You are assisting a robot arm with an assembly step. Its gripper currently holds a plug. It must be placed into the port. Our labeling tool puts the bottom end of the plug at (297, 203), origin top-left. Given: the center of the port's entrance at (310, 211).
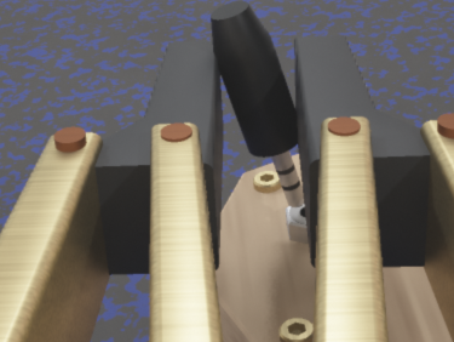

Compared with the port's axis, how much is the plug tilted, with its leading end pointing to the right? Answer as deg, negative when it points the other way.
13

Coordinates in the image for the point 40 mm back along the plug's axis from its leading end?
(230, 12)

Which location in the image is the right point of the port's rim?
(322, 211)

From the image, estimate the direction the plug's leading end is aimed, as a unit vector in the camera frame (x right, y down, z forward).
[0.33, 0.86, 0.40]

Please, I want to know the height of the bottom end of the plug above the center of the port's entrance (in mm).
2 mm

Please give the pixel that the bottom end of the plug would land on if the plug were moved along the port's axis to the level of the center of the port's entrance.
(298, 212)
